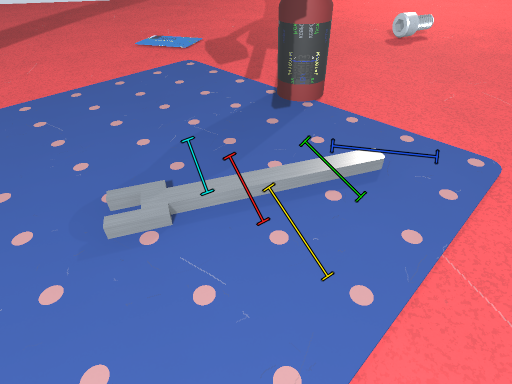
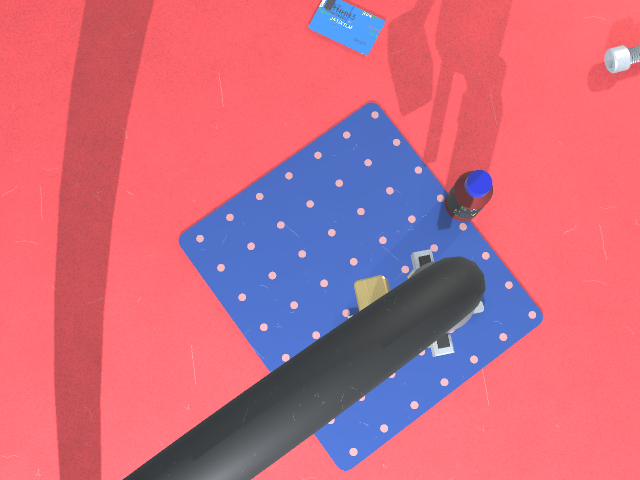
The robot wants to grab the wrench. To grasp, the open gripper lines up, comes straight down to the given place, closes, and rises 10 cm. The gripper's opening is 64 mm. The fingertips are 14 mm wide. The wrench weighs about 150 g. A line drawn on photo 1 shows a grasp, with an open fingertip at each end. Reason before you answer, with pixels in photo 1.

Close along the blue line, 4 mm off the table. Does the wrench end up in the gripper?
Open fingertips: (332, 145) and (437, 156)
Way in: clear.
The fingers overlap it by 4 mm from their tips.
They only catch its edge, so the first finger pushes it aside.
Answer: No.
